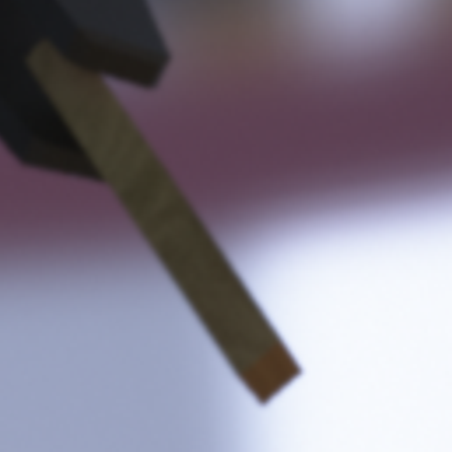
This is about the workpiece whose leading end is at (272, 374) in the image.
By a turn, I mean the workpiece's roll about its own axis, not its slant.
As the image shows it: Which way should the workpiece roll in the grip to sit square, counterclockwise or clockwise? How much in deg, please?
Counterclockwise, 28°

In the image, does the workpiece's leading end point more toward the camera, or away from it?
Toward
